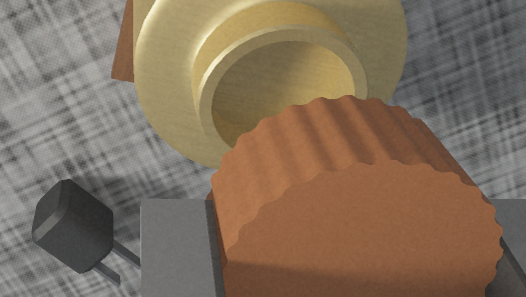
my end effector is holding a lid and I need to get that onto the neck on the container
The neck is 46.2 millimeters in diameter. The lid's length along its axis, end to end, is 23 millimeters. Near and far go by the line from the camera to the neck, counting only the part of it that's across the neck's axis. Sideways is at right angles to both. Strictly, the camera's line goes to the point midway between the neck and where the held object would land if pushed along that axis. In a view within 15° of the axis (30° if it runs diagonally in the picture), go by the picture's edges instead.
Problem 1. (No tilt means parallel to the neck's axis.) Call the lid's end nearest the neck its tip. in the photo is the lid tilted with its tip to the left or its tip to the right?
left
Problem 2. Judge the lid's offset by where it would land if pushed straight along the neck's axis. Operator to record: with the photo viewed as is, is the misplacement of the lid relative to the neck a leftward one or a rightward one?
Rightward
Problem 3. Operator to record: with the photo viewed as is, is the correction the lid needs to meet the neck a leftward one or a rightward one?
Leftward
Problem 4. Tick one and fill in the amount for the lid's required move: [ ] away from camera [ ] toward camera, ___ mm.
Toward camera, 2.2 mm
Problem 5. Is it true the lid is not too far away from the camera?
No
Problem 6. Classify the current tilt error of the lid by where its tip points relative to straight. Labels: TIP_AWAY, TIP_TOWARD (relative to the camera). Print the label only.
TIP_AWAY
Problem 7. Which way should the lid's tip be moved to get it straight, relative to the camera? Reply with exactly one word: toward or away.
toward
